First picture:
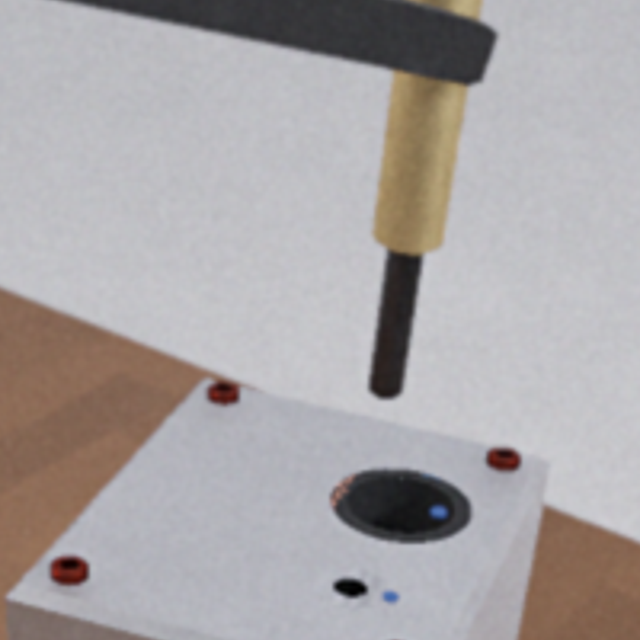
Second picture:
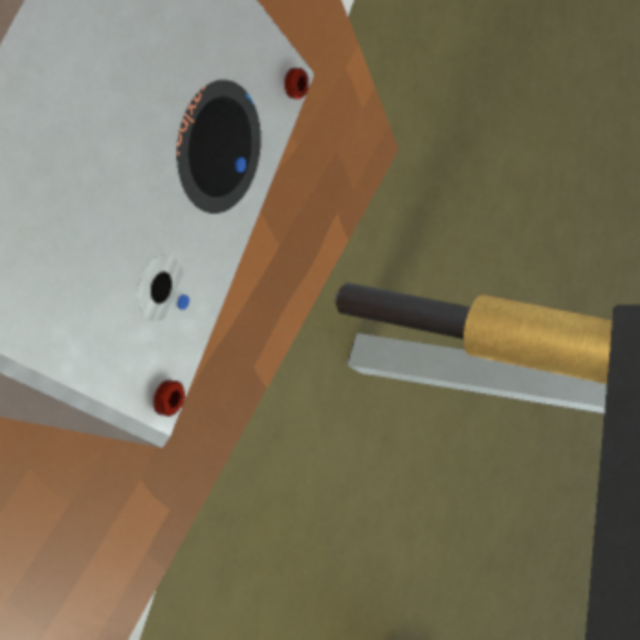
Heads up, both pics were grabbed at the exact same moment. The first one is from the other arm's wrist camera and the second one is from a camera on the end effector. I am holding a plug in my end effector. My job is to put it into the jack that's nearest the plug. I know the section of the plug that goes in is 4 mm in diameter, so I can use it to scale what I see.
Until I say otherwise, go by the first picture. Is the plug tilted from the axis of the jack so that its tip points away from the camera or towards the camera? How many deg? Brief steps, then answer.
If it were straight, the plug would be seen about 63° from end-on
It's seen about 60° from end-on
Its tail end leans 63 - 60 = 3° towards the camera, so its tip points away from the camera
Final answer: 3° away
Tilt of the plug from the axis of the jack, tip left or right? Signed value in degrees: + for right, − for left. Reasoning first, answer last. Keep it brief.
Tip at (384, 394)
30 mm back along its center line: (425, 118)
If it were straight, that would be at (417, 112)
The difference has a component of 8.4 px right
At about 10.37 px/mm, that's 8.4 / 10.37 = 0.8 mm
Its tail end leans asin(0.8 / 30) = 2° that way, so its tip points left
Final answer: -2
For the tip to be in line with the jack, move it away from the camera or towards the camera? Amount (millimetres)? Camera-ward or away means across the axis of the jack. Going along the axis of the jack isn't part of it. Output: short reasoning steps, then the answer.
The first picture: tip at (384, 394), jack at (350, 588)
The second picture: tip at (340, 297), jack at (161, 287)
Let g be the gap along the axis, d the offset away from the first picture's camera, and s the offset to the right in the first picture
s ≈ 1.4 mm
In the first picture it looks 21.2 mm out along the axis: 0.83 g + 0.55 d = 21.2
In the second picture it looks -2.1 mm across the axis (down is positive): -1.0 d + 0.04 s = -2.1
Solving: g = 24.1 mm, d = 2.2 mm
Final answer: 2.2 mm towards
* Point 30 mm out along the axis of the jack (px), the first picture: (376, 351)
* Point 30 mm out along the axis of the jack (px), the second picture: (376, 320)
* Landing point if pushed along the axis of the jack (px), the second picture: (171, 272)
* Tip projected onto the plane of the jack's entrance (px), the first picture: (363, 579)
